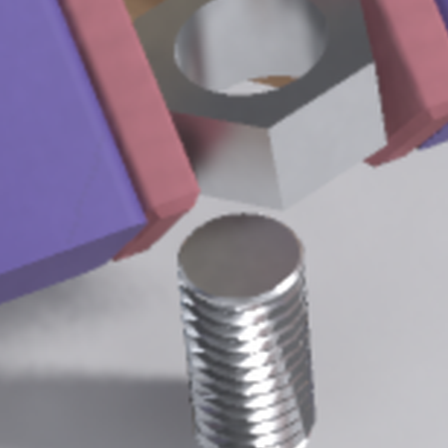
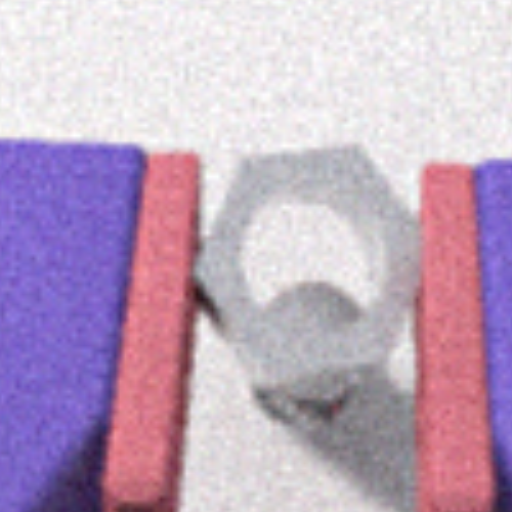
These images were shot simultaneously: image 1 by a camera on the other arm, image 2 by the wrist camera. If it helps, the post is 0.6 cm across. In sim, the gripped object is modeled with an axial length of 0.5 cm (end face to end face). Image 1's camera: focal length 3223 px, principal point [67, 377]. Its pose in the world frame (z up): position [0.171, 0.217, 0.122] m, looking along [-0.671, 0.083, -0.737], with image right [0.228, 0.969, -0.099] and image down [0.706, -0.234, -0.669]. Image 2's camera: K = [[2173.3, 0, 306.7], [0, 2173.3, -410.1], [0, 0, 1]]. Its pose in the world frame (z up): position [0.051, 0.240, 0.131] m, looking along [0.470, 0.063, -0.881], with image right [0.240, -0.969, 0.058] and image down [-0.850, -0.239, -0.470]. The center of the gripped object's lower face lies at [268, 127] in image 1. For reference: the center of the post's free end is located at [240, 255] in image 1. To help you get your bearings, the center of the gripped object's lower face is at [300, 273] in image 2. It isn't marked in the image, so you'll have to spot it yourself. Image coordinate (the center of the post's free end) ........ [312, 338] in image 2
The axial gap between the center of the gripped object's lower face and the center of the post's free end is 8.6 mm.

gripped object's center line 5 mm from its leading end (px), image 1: [251, 42]
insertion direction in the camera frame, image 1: [0.10, 0.67, 0.74]
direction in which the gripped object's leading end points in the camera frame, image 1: [0.18, 0.66, 0.73]
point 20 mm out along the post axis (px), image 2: [341, 259]
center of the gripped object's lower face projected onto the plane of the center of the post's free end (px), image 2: [291, 306]
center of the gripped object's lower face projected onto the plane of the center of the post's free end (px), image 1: [278, 266]
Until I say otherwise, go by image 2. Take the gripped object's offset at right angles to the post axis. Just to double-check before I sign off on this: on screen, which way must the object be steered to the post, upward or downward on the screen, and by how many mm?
Downward, 1.5 mm
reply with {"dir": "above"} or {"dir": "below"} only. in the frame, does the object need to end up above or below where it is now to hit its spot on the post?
{"dir": "below"}
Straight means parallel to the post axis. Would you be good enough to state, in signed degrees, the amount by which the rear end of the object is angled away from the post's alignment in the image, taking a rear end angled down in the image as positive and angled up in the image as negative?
+2°
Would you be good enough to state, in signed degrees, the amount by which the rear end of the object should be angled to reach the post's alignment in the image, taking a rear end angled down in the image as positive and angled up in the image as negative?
-2°
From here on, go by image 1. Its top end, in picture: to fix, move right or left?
right
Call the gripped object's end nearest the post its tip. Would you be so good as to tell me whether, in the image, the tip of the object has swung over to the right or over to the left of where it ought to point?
It has swung 5° over to the right.
